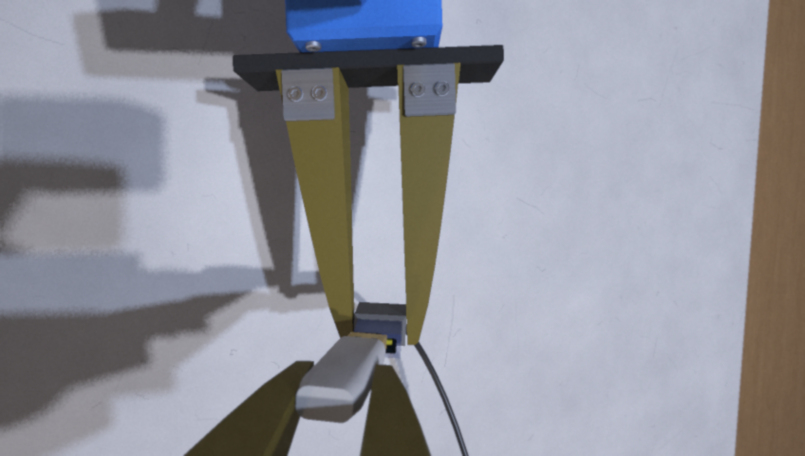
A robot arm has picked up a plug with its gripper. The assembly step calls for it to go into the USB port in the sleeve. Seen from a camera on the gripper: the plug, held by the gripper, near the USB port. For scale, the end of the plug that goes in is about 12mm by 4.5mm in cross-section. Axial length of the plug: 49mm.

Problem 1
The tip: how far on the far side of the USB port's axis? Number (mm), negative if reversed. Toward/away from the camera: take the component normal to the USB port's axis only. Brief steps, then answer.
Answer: Tip at (368, 340), USB port at (377, 345)
Gap along the axis ≈ 2.1 mm
Pushed straight in, it lands at (369, 337)
Its miss has a component of 5.8 px towards the camera
Scale that way ≈ 2.9 px/mm
Offset = 5.8 / 2.9 = 2.0 mm
Final answer: -2.0

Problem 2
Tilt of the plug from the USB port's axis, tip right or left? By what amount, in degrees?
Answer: right, 7°

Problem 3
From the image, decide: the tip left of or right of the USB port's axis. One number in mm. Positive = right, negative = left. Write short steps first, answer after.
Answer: Tip at (368, 340), USB port at (377, 345)
Gap along the axis ≈ 2.1 mm
Pushed straight in, it lands at (369, 337)
Its miss has a component of 9.5 px left
Scale that way ≈ 3.02 px/mm
Offset = 9.5 / 3.02 = 3.1 mm
Final answer: -3.1

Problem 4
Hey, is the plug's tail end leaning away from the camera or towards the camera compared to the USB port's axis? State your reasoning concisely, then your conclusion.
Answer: Tip at (368, 340)
30 mm back along its center line: (346, 372)
If it were straight, that would be at (357, 384)
The difference has a component of 8.8 px towards the camera
At about 3.69 px/mm, that's 8.8 / 3.69 = 2.4 mm
Its tail end leans asin(2.4 / 30) = 5° that way, so its tip points away from the camera
Final answer: towards

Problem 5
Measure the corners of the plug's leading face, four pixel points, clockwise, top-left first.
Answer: (350, 331), (387, 334), (386, 348), (350, 345)

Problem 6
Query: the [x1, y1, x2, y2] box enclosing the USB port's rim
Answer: [357, 336, 396, 353]

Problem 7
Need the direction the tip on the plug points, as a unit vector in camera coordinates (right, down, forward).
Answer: [0.11, -0.02, 0.99]

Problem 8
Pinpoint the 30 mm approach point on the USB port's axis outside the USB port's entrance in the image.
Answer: (369, 390)

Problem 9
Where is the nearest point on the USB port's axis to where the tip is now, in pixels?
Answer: (376, 347)

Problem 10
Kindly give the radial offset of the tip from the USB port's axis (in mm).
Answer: 3.7 mm

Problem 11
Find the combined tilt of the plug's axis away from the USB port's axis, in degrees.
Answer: 8°
